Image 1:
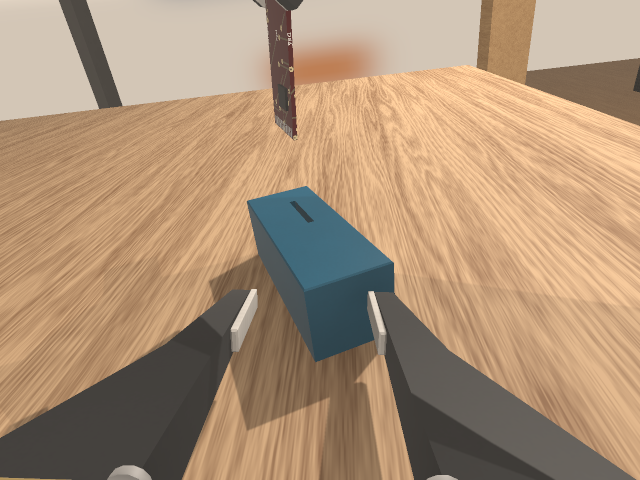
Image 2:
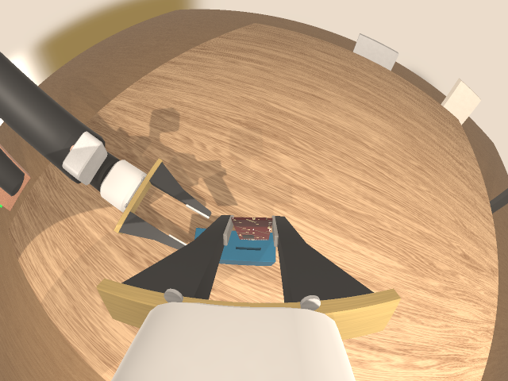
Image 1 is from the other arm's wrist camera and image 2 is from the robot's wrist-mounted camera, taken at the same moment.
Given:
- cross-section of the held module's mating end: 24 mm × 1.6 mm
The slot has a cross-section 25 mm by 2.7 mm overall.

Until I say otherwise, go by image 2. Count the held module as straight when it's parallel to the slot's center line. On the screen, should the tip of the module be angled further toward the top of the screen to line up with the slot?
No

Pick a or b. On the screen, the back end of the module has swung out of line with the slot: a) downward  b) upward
a

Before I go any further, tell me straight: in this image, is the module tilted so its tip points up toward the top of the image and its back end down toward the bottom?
Yes

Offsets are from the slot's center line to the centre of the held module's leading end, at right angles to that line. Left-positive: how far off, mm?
-2.9 mm

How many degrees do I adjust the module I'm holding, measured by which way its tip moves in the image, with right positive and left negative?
-6.0°

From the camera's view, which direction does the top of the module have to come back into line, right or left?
Right

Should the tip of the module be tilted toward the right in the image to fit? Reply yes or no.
no
